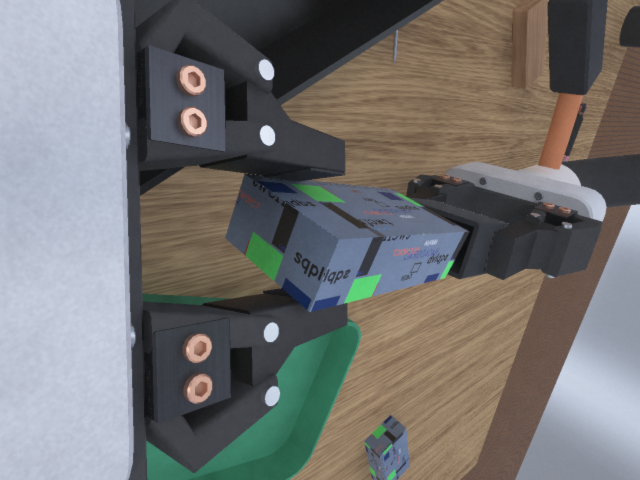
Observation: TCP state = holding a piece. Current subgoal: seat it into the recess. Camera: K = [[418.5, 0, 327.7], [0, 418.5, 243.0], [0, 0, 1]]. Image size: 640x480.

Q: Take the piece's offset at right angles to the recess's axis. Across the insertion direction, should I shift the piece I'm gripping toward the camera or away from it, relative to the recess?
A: I should shift it away from the camera.
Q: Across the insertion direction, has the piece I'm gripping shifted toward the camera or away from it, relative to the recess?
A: It has shifted toward the camera.
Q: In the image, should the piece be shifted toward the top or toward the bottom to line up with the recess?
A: Toward the bottom
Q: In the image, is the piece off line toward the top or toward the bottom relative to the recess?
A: Toward the top
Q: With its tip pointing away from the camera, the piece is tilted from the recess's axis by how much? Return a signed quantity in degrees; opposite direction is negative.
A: +2
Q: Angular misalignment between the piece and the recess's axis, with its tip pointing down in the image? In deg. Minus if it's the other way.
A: -1
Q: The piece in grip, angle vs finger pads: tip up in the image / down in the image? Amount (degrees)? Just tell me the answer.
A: Up, 1°
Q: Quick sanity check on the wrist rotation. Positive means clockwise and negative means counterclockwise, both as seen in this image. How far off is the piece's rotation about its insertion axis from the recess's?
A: 10°
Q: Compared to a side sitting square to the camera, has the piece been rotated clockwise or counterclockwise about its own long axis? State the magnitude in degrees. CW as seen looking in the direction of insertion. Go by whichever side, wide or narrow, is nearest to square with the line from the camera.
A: Clockwise, 31°
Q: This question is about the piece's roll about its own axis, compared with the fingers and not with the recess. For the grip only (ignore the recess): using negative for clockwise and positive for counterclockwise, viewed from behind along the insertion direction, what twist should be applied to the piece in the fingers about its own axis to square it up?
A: 29°
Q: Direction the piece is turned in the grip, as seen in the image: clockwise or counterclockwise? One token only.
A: clockwise
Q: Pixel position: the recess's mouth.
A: x=427, y=235
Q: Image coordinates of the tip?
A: x=417, y=231
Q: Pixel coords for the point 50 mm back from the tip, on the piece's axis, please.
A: x=344, y=235
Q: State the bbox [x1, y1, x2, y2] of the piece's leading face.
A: [372, 188, 469, 277]
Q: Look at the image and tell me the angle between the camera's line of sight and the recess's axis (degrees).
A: 28°
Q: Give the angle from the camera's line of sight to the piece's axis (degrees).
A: 28°
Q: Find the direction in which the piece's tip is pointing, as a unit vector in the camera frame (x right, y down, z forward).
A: [0.64, -0.05, 0.77]
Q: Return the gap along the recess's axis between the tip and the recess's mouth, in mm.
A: 21.4 mm
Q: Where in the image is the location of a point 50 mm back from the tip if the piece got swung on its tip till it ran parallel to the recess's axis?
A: x=340, y=232
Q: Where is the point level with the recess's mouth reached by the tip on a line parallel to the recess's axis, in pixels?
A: x=441, y=231
